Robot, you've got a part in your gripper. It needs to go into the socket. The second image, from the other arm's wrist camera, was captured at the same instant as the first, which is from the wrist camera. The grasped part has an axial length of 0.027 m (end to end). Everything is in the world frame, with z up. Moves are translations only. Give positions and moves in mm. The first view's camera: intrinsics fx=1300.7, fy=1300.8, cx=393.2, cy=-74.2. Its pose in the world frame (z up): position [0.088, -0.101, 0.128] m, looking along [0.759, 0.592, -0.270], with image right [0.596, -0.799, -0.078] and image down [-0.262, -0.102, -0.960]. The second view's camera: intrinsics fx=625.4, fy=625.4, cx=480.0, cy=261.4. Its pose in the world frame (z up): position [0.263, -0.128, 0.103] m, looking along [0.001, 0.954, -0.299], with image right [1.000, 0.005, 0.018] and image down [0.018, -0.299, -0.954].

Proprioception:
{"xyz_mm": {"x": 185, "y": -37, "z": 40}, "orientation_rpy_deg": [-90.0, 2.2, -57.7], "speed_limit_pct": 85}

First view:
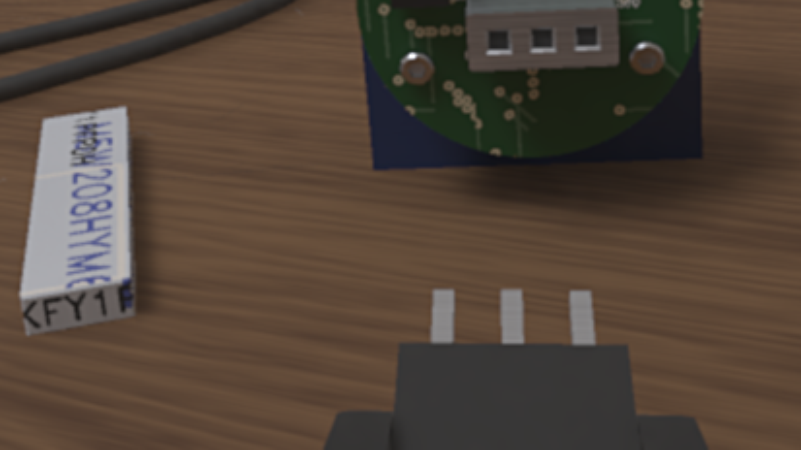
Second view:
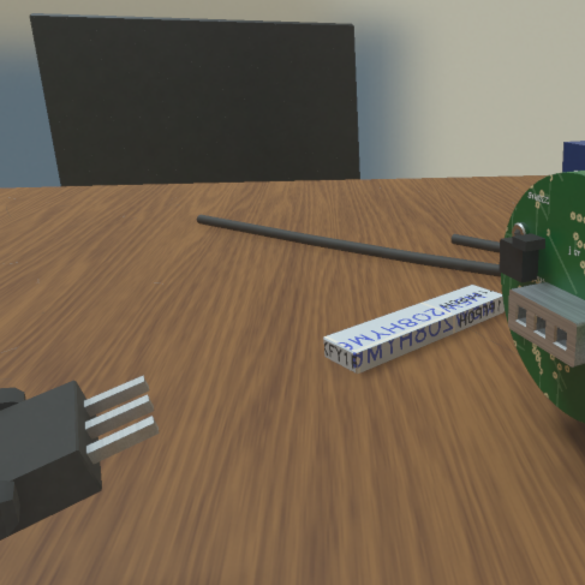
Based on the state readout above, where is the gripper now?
{"x": 185, "y": -37, "z": 40}

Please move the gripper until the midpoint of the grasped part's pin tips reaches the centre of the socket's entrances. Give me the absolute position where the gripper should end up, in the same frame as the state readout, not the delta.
{"x": 260, "y": 3, "z": 40}
